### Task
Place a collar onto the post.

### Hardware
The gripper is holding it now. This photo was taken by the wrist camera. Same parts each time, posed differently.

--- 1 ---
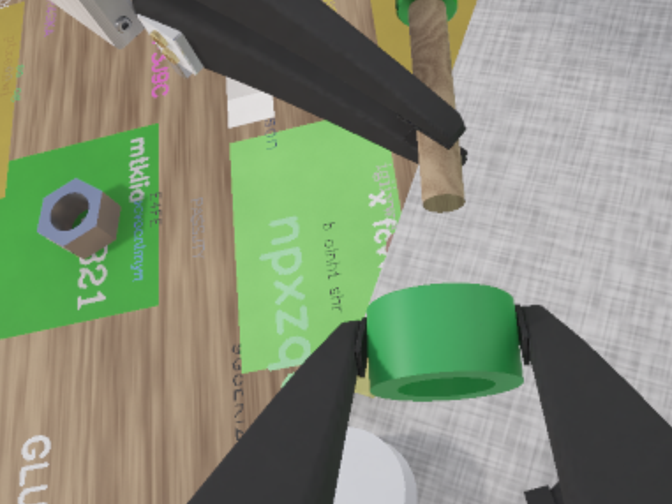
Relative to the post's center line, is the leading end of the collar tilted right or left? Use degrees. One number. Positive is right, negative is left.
0.0
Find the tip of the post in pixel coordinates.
(443, 203)
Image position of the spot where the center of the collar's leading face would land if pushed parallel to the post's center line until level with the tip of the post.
(432, 213)

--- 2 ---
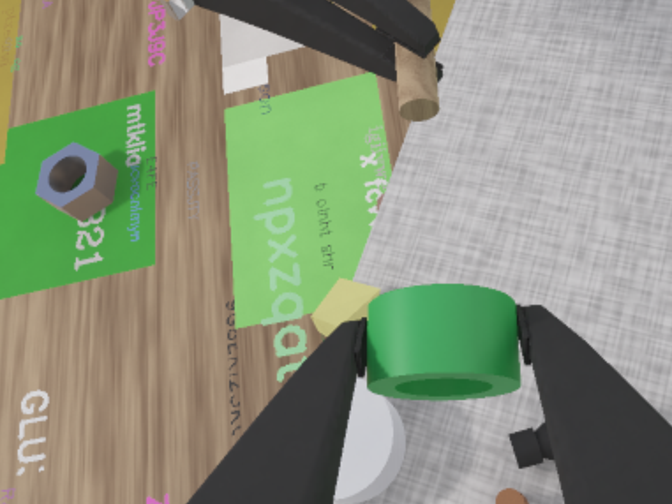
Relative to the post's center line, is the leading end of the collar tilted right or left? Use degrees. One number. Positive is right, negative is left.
2.7
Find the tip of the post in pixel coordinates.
(419, 110)
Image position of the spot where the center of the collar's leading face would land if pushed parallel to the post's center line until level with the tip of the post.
(426, 121)
